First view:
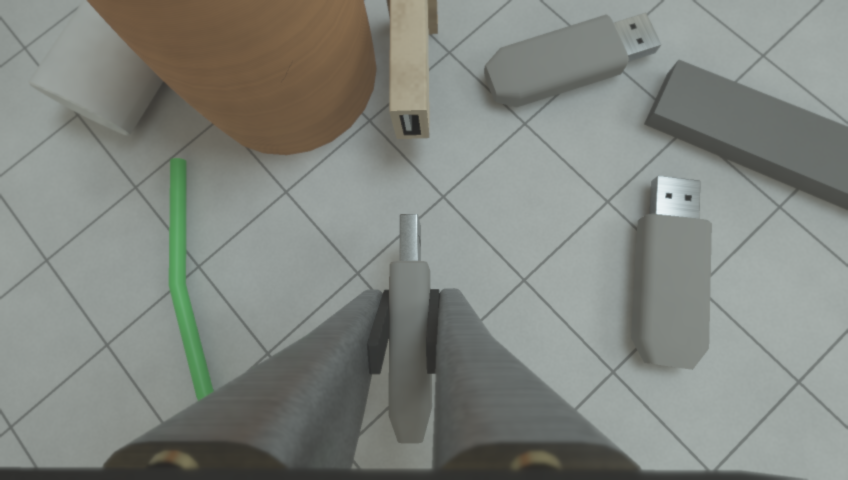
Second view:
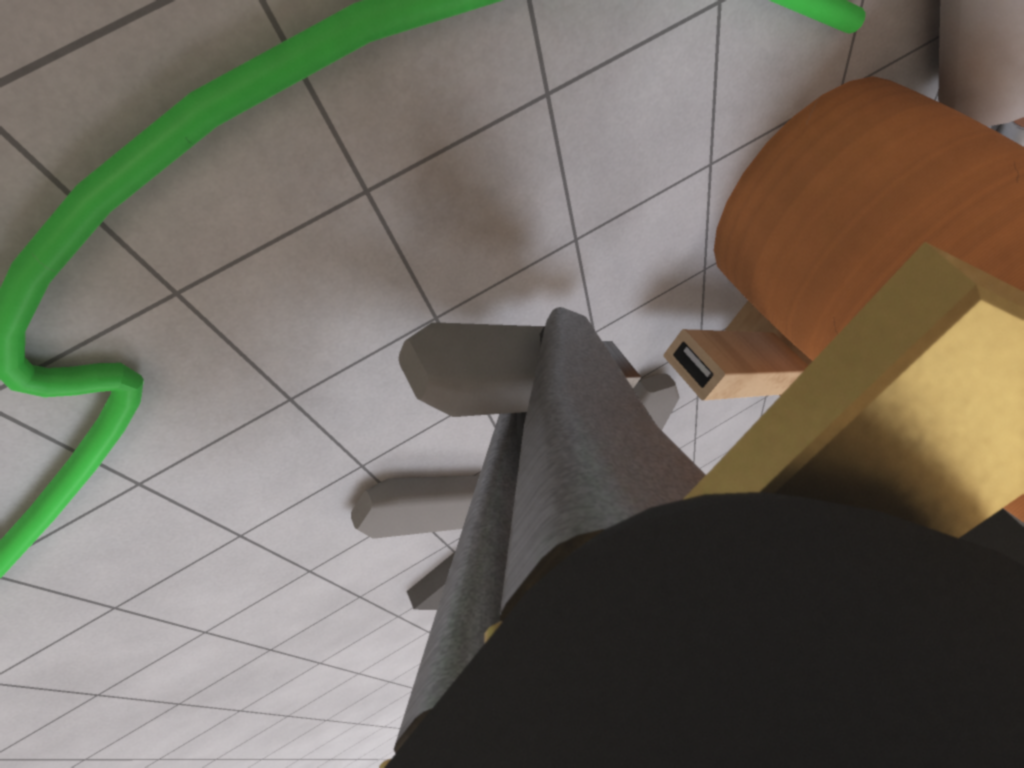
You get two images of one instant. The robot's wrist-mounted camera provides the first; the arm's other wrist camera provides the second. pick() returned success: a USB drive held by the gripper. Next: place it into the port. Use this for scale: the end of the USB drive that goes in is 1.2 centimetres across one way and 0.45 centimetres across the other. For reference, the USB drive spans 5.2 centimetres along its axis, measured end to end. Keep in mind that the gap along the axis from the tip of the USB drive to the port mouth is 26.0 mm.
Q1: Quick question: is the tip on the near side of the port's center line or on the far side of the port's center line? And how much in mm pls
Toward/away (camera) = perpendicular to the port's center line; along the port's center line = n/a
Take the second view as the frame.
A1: Near side, 0.1 mm
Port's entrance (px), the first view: (410, 125)
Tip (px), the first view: (410, 219)
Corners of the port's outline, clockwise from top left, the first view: (398, 114), (418, 114), (421, 135), (403, 135)
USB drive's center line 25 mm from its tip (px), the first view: (411, 318)
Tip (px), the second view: (621, 365)
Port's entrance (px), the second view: (692, 364)
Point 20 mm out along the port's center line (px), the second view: (639, 365)
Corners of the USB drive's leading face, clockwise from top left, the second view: (612, 340), (642, 376), (631, 391), (602, 354)
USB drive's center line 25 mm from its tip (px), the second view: (535, 367)
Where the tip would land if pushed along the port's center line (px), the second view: (693, 364)
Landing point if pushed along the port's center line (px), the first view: (410, 125)
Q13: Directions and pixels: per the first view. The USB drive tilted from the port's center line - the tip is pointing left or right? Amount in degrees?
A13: 0°
